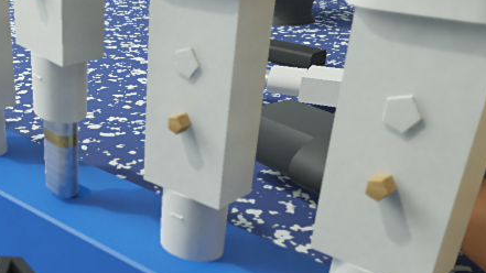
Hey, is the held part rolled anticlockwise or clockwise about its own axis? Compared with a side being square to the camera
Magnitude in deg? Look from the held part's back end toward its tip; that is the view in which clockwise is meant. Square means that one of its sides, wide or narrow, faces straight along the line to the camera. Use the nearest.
32° anticlockwise
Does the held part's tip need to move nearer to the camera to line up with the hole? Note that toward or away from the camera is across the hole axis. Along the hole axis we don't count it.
No
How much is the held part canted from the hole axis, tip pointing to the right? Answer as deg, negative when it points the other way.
-1
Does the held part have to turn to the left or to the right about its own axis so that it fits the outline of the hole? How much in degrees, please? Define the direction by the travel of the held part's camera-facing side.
8° right
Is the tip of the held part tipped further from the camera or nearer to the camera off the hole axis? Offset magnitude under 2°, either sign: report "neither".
Further
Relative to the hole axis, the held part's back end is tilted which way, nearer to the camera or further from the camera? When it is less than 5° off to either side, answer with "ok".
ok
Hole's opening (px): (72, 189)
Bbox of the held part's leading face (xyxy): [46, 180, 77, 197]
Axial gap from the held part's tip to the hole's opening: 1.5 mm
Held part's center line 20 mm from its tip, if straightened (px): (58, 90)
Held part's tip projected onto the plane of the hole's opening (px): (62, 195)
